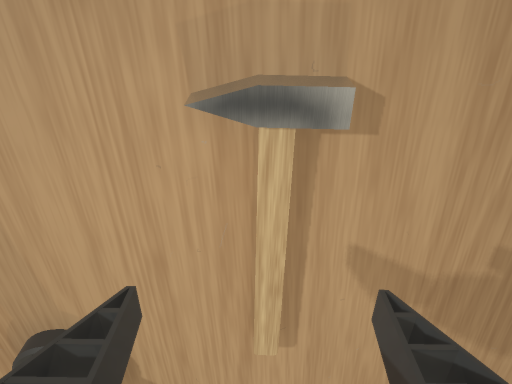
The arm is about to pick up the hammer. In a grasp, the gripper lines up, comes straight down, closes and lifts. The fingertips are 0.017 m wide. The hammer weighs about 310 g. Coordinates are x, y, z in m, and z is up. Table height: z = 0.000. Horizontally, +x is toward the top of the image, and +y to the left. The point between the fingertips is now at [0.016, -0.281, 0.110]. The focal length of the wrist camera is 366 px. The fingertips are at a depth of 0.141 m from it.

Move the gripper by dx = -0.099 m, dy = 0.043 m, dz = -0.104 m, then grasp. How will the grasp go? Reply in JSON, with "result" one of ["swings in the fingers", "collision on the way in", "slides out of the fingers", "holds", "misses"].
{"result": "collision on the way in"}

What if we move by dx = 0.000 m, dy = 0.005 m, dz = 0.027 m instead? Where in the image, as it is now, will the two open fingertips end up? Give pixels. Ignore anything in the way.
[99, 365] and [381, 370]

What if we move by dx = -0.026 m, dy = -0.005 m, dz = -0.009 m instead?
[165, 327] and [370, 331]

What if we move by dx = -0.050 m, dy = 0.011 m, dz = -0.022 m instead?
[145, 337] and [324, 340]
